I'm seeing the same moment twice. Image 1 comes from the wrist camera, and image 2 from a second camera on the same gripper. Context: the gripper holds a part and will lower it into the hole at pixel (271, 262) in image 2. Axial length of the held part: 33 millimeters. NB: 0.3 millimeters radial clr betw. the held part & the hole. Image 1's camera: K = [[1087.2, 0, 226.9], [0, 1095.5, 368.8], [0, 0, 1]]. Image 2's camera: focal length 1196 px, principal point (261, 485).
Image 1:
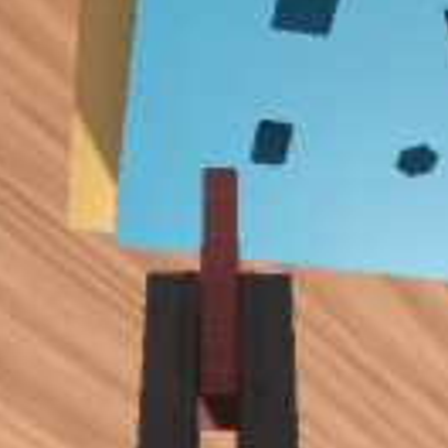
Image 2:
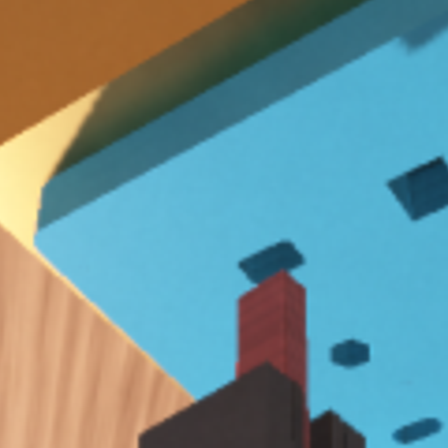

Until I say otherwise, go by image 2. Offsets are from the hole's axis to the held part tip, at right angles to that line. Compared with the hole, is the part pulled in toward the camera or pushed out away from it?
Pulled in
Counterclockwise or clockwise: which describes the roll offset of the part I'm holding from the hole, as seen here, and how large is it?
Counterclockwise, 8°.
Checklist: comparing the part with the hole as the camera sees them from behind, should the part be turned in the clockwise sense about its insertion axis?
Yes
